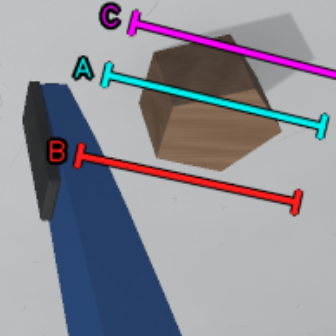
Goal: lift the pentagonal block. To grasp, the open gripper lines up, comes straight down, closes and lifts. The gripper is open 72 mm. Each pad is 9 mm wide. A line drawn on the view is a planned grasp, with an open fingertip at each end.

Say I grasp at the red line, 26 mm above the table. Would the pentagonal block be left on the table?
Yes.
